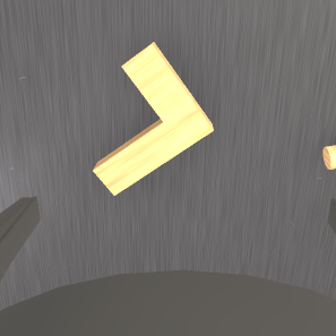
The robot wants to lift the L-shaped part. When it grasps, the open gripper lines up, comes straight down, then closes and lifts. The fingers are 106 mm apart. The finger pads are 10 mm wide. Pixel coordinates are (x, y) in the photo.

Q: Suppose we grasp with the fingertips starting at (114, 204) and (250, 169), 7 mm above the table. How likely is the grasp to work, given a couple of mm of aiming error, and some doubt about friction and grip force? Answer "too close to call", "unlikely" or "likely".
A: unlikely
